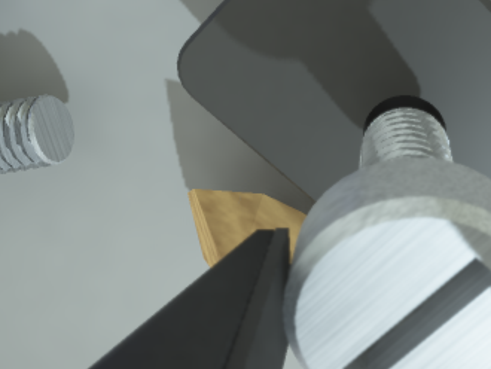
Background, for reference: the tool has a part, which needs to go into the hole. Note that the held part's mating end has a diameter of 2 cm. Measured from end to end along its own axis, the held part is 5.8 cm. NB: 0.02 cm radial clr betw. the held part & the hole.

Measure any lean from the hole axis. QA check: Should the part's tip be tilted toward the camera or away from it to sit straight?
The tip should be tilted 2° away from the camera.
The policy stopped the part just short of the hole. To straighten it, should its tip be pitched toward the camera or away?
Its tip should be pitched away from the camera.
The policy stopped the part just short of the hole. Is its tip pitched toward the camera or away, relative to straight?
Its tip is pitched toward the camera.
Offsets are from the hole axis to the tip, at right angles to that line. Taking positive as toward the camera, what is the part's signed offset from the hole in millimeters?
+2.0 mm
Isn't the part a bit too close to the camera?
Yes
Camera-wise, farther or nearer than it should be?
Nearer
